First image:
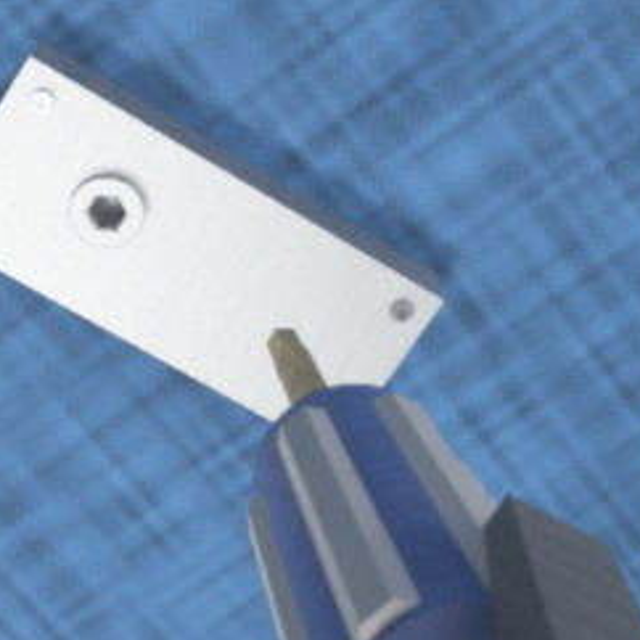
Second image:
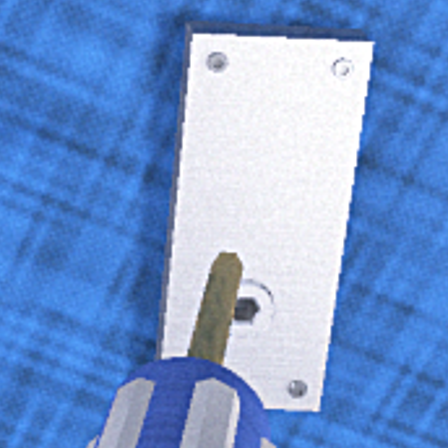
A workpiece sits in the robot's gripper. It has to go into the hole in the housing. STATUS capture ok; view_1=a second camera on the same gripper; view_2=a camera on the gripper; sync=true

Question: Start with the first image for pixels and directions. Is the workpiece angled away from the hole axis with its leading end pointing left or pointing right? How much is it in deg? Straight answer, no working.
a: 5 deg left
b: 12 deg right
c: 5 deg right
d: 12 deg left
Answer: a

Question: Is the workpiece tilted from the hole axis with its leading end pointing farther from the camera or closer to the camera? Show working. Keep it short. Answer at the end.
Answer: Leading end at (284, 343)
50 mm back along its center line: (334, 447)
If it were straight, that would be at (288, 519)
The difference has a component of 71.0 px closer to the camera
At about 7.3 px/mm, that's 71.0 / 7.3 = 9.7 mm
Its tail end leans asin(9.7 / 50) = 11° that way, so its leading end points farther from the camera
Answer: farther

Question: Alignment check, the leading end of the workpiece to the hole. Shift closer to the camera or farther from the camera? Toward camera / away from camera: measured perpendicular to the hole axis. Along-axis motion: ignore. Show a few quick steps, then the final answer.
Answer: The first image: leading end at (284, 343), hole at (106, 213)
The second image: leading end at (227, 264), hole at (244, 311)
Let g be the gap along the axis, d the offset away from the first image's camera, and s the offset to the right in the first image
s ≈ 30.6 mm
In the first image it looks 12.5 mm out along the axis: 0.37 g + 0.92 d - 0.13 s = 12.5
In the second image it looks -8.9 mm out along the axis: 0.44 g - 0.05 d - 0.89 s = -8.9
Solving: g = 41.8 mm, d = 1.1 mm
Answer: closer
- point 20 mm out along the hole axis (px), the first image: (95, 257)
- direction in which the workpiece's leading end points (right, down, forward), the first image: [-0.15, -0.14, 0.98]
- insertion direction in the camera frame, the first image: [-0.04, -0.32, 0.95]
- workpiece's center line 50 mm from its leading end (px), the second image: (196, 392)
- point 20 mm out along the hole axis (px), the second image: (258, 353)
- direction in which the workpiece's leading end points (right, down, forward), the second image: [0.22, -0.36, 0.91]
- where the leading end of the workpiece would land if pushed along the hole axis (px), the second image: (202, 185)
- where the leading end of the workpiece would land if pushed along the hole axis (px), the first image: (281, 240)

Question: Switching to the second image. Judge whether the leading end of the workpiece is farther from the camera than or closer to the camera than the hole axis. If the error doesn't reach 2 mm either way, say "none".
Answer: closer
